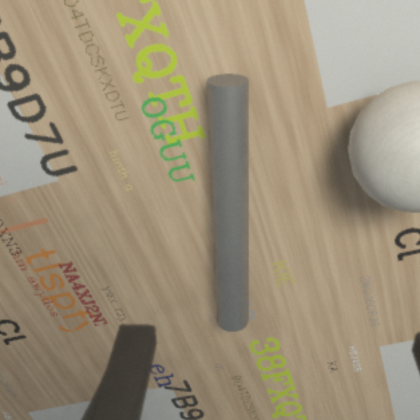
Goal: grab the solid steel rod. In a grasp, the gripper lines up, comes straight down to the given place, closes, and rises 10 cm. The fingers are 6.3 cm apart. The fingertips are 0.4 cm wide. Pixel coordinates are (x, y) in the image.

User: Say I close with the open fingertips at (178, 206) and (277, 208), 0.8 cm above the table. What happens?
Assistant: It's held firmly, and lifts cleanly.
